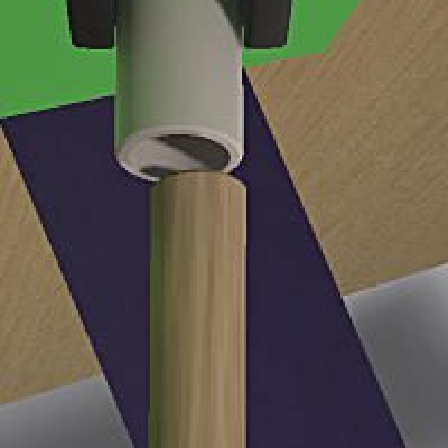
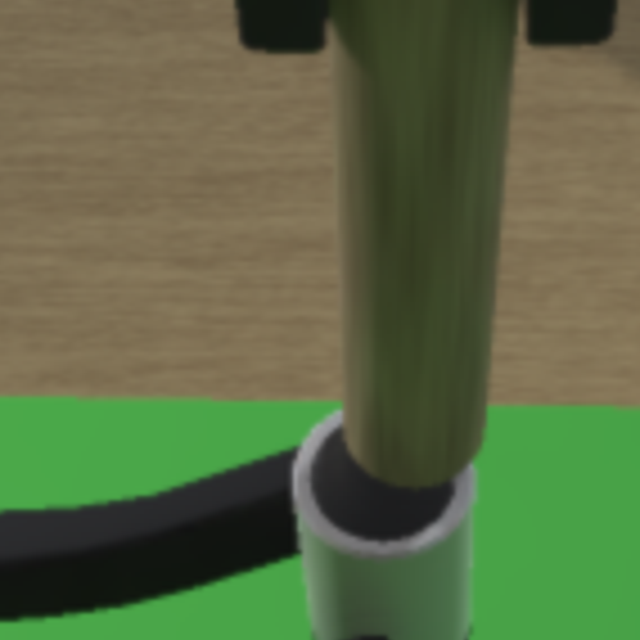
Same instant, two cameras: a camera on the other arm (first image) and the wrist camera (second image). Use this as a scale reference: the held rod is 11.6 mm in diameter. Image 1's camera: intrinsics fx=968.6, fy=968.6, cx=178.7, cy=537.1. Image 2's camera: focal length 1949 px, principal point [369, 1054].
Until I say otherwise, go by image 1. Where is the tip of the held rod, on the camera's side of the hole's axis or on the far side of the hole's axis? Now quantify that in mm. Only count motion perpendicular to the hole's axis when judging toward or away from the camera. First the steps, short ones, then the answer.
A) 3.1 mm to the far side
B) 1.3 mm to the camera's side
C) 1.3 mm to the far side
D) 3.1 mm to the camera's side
Image 1: tip at [198, 186], hole at [179, 158]
Image 2: tip at [414, 429], hole at [383, 476]
Let g be the gap along the axis, d the offset away from image 1's camera, and s the offset to the right in image 1
s ≈ 2.4 mm
In image 1 it looks 3.2 mm out along the axis: 0.91 g + 0.41 d = 3.2
In image 2 it looks 2.7 mm across the axis (right is positive): 0.99 d - 0.17 s = 2.7
Solving: g = 2.1 mm, d = 3.1 mm
Answer: A
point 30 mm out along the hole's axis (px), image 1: [179, 407]
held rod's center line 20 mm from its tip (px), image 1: [197, 348]
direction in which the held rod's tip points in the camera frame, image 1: [0.01, -1.00, 0.03]
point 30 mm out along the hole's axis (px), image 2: [371, 230]
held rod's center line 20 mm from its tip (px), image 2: [417, 269]
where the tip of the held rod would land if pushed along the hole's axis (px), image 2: [414, 444]
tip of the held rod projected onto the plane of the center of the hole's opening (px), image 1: [198, 169]
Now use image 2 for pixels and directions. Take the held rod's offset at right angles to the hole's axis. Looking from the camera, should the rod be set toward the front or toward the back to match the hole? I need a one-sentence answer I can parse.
It should be set toward the front.
